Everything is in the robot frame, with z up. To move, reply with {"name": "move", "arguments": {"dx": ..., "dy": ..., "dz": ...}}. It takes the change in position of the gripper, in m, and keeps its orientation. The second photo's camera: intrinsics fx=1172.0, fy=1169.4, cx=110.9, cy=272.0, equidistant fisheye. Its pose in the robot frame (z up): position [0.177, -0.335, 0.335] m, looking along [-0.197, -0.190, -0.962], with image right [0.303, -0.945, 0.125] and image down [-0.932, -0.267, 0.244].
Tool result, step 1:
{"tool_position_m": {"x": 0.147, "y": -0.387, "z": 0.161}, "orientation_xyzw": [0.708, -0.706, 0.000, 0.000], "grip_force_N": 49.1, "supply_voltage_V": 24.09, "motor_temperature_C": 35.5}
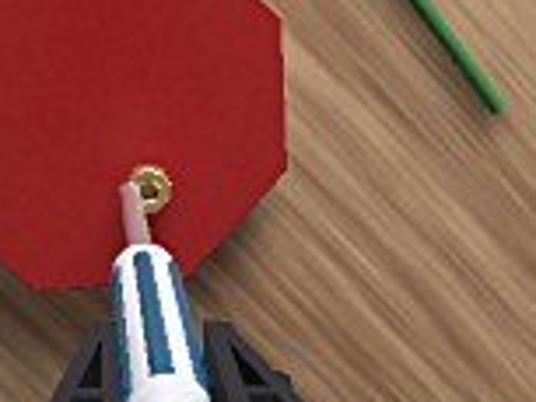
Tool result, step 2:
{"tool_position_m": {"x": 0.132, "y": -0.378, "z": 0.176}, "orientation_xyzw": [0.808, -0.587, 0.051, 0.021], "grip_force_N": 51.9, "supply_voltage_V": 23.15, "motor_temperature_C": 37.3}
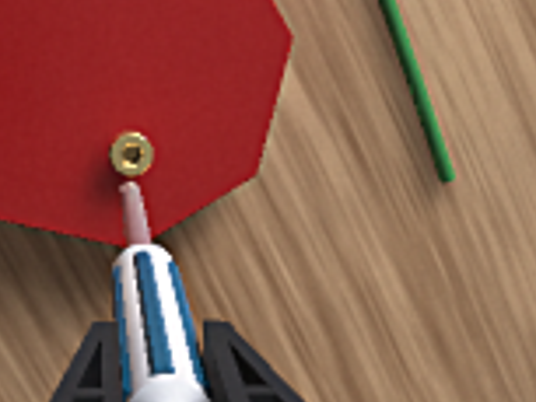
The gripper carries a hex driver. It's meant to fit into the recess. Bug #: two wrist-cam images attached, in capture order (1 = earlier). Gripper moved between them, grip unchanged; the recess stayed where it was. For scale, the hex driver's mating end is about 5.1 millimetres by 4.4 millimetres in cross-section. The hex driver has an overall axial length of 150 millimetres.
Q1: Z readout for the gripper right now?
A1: 0.176
